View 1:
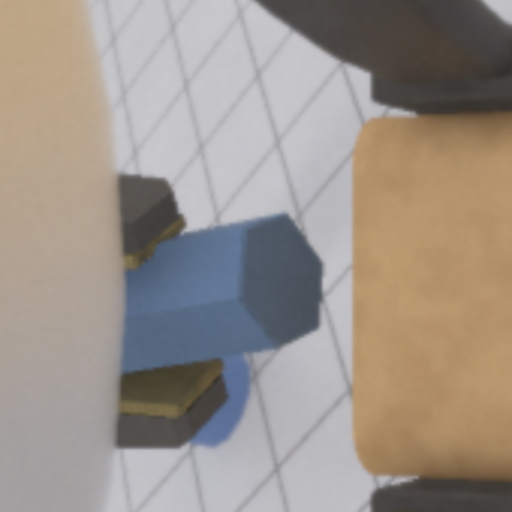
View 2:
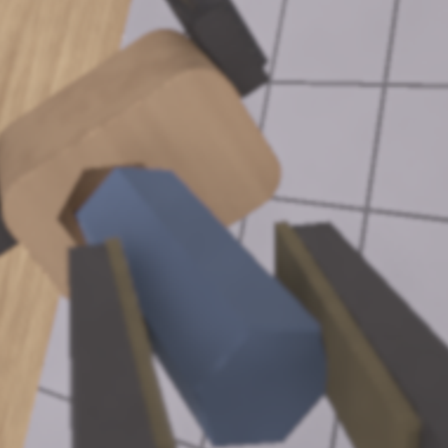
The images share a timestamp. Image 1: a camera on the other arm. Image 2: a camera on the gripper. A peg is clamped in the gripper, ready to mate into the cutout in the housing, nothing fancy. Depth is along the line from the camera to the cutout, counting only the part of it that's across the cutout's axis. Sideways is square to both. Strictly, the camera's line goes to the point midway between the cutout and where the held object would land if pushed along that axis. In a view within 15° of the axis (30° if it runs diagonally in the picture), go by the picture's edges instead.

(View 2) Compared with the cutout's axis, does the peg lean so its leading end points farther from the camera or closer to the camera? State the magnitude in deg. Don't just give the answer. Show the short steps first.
If it were straight, the peg would be seen about 32° from end-on
It's seen about 38° from end-on
Its back end leans 38 - 32 = 6° farther from the camera, so its leading end points closer to the camera
Answer: closer, 6 deg
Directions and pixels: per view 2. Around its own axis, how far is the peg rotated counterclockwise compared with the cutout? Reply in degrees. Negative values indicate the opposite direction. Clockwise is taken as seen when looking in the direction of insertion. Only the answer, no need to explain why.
-14
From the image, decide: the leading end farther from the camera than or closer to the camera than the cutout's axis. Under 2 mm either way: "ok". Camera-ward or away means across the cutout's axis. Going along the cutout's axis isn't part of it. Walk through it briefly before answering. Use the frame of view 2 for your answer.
View 2: leading end at (131, 214), cutout at (115, 212)
View 1: leading end at (284, 279), cutout at (407, 250)
Let g be the gap along the axis, d the offset away from view 2's camera, and s the offset to the right in view 2
s ≈ 2.2 mm
In view 2 it looks 1.2 mm out along the axis: 0.52 g + 0.85 d - 0.01 s = 1.2
In view 1 it looks 14.7 mm out along the axis: 0.89 g - 0.45 d - 0.08 s = 14.7
Solving: g = 13.3 mm, d = -6.7 mm
Answer: closer
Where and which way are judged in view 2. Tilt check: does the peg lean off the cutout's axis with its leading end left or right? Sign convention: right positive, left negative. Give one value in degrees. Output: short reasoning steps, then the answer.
Leading end at (131, 214)
30 mm back along its center line: (236, 349)
If it were straight, that would be at (190, 349)
The difference has a component of 42.5 px right
At about 8.99 px/mm, that's 42.5 / 8.99 = 4.7 mm
Its back end leans asin(4.7 / 30) = 9° that way, so its leading end points left
Answer: -9
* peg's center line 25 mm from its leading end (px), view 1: (129, 306)
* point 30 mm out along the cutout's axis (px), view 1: (196, 252)
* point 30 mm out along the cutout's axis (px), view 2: (161, 328)
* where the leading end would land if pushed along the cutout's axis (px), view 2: (113, 172)
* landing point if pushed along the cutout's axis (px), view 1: (384, 278)
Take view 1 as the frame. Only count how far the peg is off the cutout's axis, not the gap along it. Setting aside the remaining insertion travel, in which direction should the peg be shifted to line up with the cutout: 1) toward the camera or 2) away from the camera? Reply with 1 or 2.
2
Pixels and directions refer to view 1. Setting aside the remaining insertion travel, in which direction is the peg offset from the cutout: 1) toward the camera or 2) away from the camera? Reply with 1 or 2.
1
